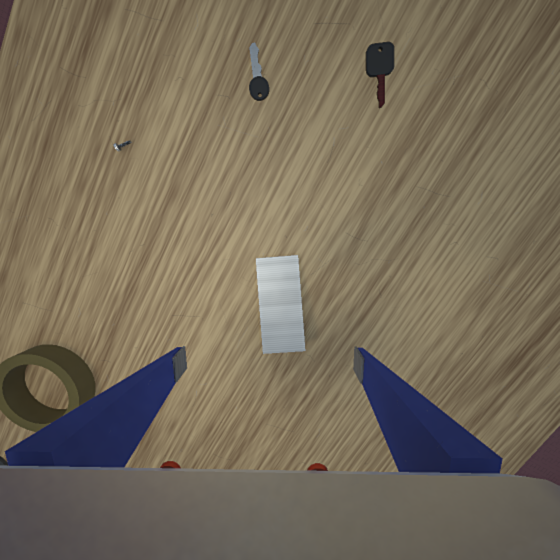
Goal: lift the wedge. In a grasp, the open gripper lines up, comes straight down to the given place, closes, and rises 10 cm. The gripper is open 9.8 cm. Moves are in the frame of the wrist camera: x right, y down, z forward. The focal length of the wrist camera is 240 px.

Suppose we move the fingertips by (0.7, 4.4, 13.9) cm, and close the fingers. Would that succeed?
No

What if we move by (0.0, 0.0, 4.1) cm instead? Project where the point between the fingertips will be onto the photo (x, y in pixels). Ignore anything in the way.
(271, 340)

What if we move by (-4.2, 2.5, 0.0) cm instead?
(198, 400)
